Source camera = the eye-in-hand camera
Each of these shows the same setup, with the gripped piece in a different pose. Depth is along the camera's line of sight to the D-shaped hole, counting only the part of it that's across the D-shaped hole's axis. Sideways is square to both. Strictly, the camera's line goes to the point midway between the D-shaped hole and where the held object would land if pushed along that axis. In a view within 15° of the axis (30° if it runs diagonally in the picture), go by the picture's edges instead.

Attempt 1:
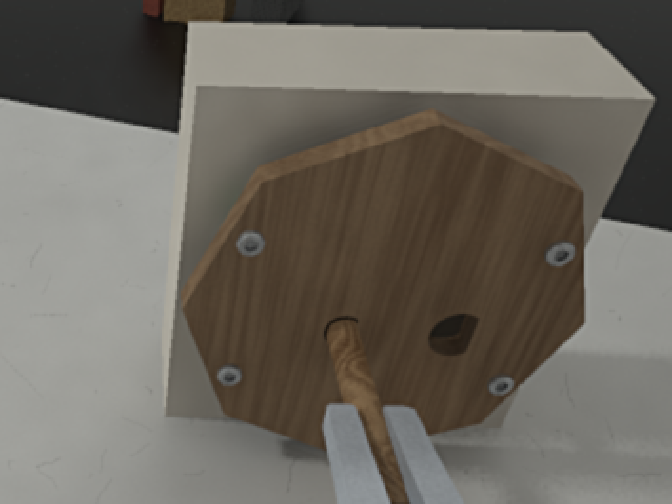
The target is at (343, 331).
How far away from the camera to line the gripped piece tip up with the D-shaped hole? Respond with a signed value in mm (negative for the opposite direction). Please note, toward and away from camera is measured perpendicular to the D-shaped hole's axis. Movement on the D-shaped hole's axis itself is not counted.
0.0
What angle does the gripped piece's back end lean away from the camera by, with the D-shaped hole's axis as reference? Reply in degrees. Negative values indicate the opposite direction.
0

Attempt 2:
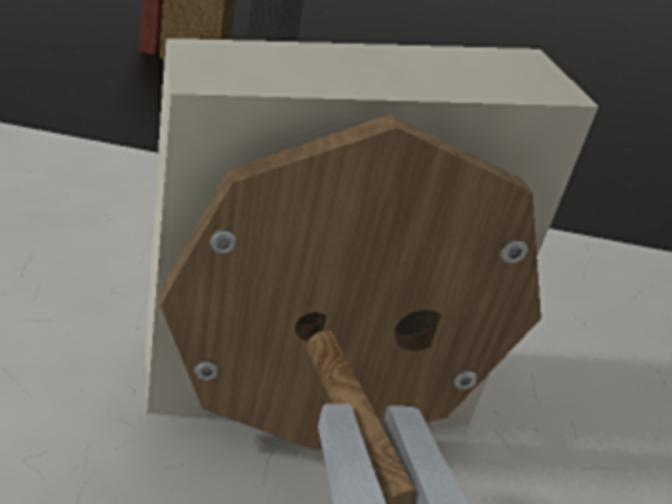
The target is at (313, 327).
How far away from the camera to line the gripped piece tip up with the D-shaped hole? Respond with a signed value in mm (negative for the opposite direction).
2.0
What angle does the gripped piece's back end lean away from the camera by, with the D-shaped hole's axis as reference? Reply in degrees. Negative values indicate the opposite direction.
-2

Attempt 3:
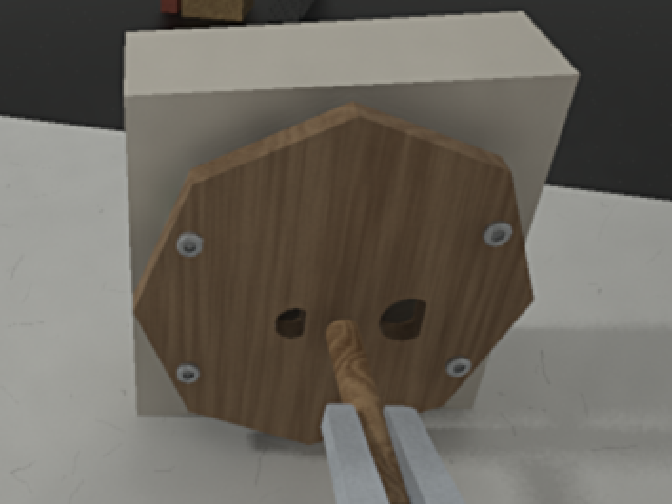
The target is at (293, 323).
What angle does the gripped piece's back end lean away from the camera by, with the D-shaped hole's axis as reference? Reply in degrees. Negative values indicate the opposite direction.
0

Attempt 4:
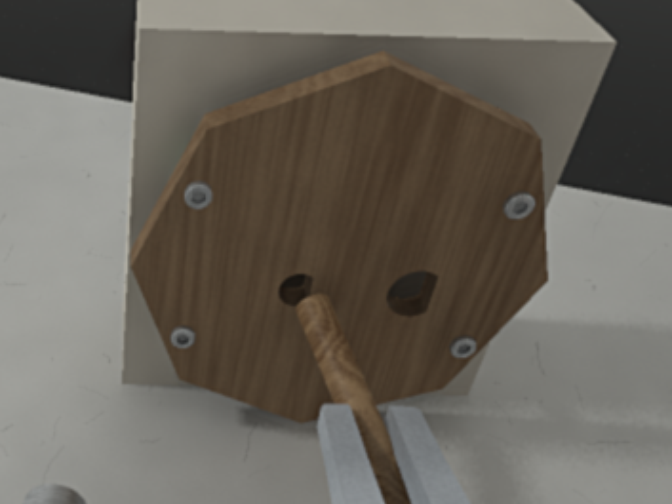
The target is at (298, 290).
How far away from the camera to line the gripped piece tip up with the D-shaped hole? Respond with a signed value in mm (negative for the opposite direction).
-2.6
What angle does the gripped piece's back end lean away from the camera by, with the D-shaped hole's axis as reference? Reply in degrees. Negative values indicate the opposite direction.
22

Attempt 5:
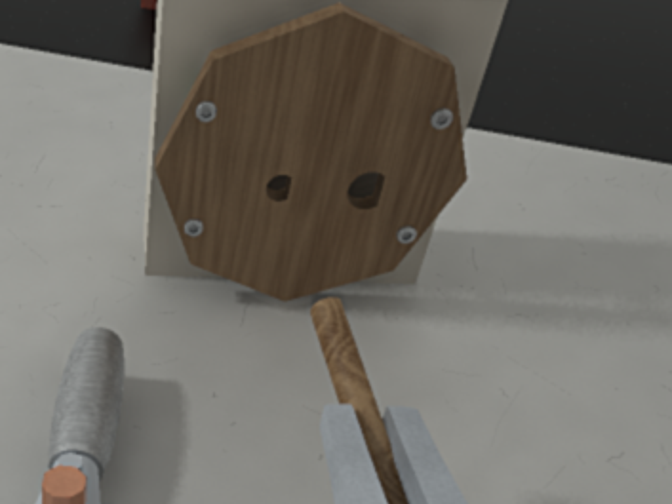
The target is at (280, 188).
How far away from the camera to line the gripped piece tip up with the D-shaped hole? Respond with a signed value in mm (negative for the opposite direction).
10.3
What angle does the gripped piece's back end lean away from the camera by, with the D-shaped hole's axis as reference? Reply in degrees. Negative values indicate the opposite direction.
16

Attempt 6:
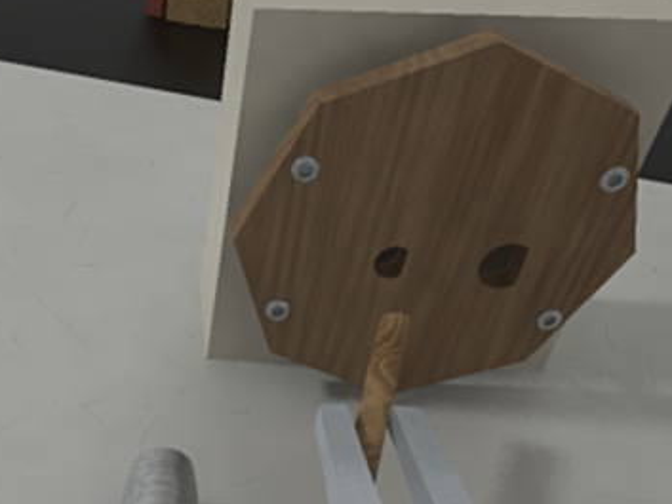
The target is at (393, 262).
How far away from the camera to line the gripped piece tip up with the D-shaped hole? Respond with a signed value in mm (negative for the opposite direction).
-6.0

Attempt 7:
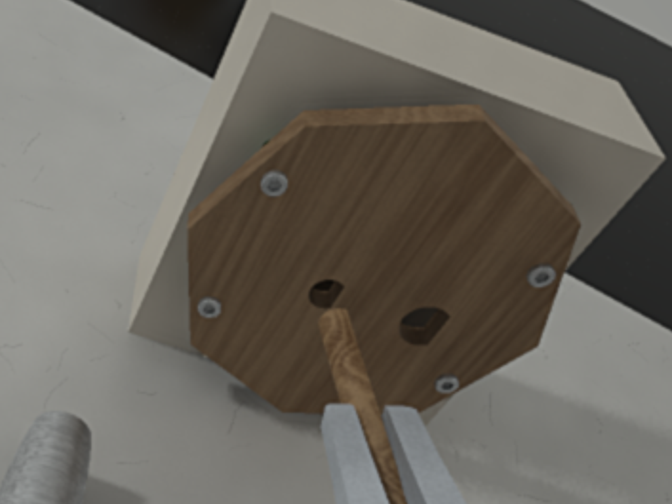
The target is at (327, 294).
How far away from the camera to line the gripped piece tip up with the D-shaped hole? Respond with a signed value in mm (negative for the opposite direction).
1.7
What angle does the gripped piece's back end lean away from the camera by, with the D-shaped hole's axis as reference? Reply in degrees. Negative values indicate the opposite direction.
6
